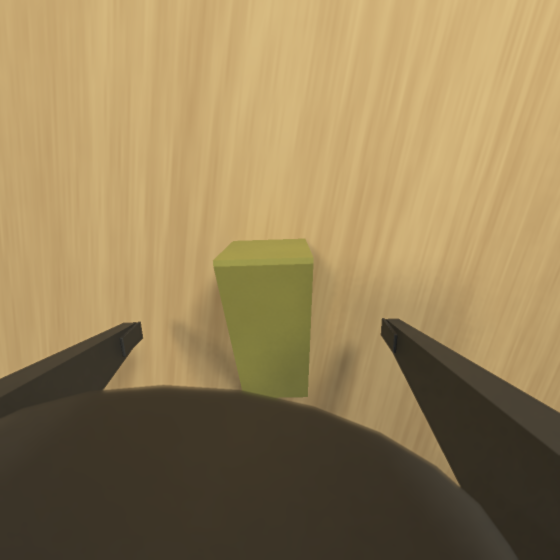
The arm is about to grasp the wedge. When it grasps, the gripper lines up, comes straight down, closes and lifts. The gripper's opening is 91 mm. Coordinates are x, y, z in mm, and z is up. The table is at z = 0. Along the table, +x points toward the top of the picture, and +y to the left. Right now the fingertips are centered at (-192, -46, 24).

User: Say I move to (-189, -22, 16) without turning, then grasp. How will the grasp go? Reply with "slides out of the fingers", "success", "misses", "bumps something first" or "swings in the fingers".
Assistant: success

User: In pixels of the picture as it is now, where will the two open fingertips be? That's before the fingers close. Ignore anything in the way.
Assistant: (91, 315) and (316, 312)
